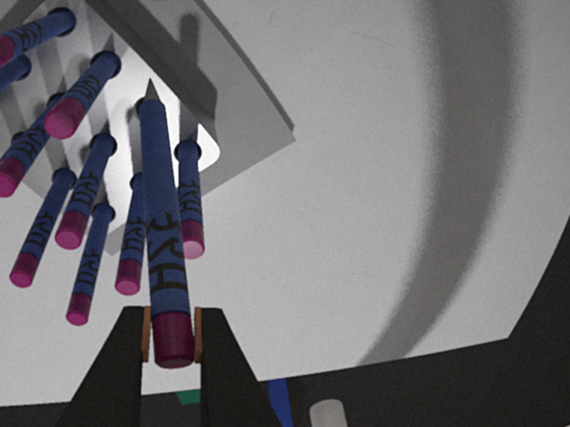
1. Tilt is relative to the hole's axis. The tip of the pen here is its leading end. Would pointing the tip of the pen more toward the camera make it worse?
Yes

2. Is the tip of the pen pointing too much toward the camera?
Yes

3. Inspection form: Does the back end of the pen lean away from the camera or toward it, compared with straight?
The back end leans 16° away from the camera.

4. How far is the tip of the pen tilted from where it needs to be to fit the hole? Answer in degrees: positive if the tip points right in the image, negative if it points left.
-10°

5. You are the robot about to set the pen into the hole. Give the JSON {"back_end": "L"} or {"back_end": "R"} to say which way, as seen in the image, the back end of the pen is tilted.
{"back_end": "R"}

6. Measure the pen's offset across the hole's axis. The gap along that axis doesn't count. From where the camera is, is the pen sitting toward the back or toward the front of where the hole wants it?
front

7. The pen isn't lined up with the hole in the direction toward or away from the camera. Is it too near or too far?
Too near
